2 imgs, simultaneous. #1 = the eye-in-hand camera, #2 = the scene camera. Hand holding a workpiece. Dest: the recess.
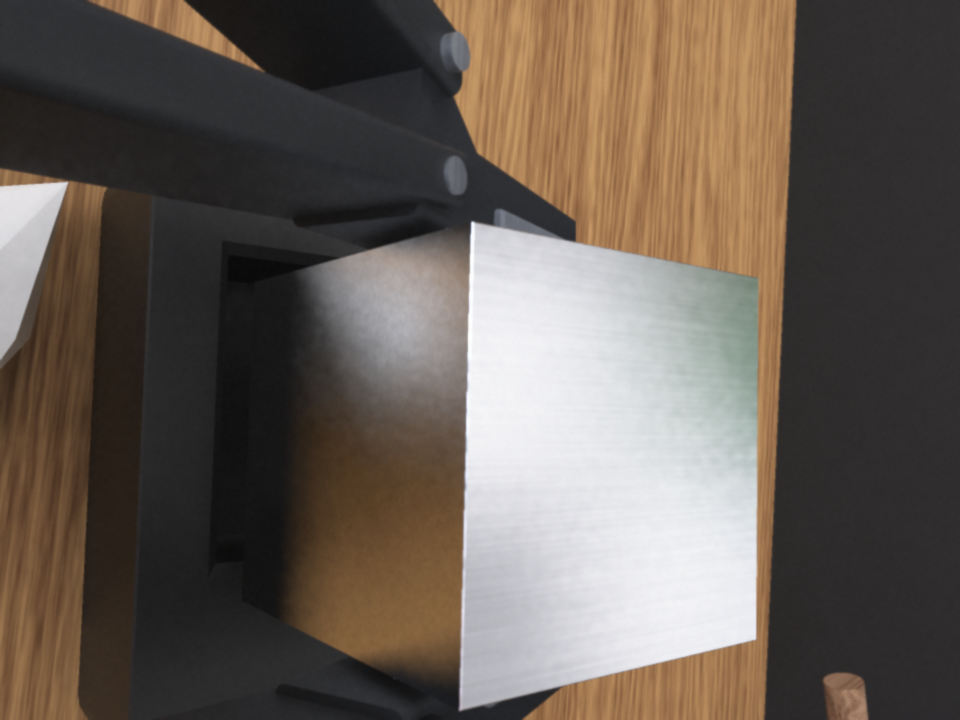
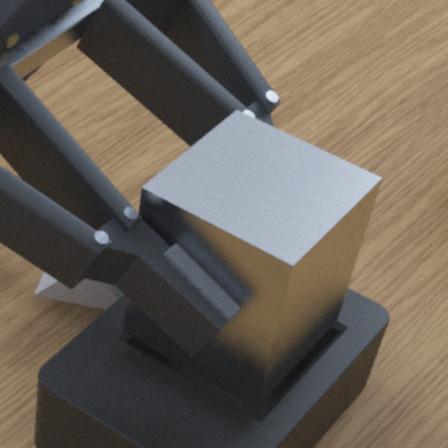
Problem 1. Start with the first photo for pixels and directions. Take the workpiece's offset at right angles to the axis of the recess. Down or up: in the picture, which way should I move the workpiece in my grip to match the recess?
up
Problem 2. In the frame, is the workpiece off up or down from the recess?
down
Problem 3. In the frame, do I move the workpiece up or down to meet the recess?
up
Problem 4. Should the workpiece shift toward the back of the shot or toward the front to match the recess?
Toward the front
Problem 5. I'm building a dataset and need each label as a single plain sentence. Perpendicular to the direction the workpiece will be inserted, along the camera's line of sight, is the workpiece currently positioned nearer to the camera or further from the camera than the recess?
It is positioned further from the camera.
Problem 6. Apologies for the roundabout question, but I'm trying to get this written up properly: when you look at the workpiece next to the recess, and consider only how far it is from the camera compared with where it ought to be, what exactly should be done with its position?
Move it closer to the camera
